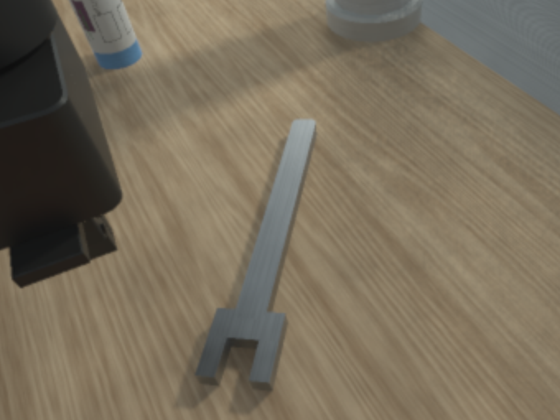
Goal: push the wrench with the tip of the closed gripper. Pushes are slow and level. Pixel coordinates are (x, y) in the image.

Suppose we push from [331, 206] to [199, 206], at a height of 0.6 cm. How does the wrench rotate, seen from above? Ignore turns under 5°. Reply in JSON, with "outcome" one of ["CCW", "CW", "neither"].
{"outcome": "CCW"}
